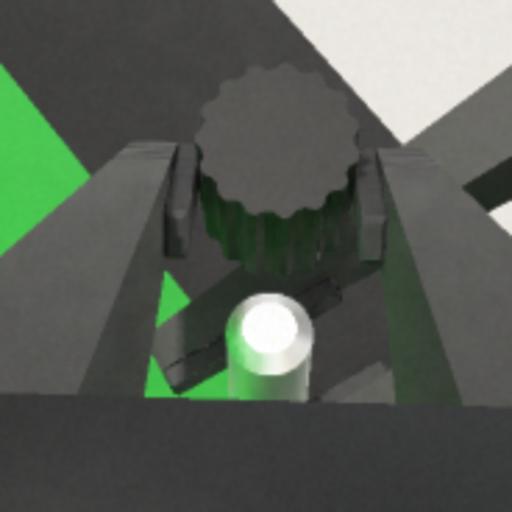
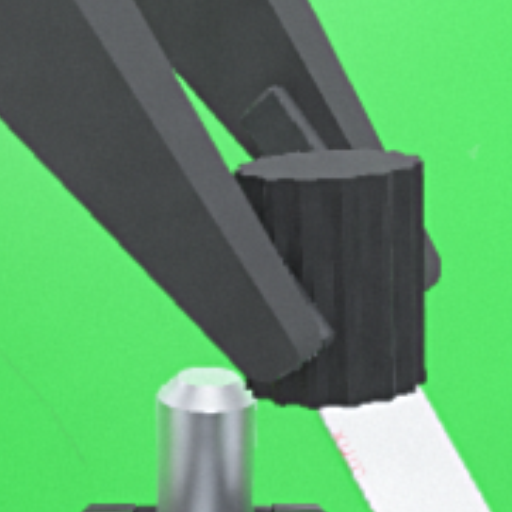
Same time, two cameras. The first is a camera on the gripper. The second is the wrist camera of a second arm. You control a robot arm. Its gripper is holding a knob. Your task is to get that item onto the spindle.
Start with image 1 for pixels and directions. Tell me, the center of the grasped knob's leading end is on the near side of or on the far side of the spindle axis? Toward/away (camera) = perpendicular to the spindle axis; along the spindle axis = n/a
Far side
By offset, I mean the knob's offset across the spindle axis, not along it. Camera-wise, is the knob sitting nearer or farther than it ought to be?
farther
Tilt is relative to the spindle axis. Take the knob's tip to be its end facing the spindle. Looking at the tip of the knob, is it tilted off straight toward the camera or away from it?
Away
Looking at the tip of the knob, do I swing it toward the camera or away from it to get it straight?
Toward
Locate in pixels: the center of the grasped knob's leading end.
(275, 206)
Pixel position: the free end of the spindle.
(269, 327)
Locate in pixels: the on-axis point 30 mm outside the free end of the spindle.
(272, 199)
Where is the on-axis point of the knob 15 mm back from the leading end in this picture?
(277, 152)
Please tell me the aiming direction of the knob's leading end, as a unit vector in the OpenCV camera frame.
[0.00, 0.32, 0.95]
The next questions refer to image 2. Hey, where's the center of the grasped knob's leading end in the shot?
(335, 382)
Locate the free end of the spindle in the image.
(207, 376)
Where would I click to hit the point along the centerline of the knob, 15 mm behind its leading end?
(329, 204)
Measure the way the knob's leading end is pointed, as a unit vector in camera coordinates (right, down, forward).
[0.06, 0.93, 0.37]
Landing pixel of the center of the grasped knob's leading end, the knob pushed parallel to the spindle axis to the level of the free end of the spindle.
(333, 404)
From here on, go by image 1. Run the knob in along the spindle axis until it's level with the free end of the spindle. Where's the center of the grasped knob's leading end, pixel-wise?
(275, 214)
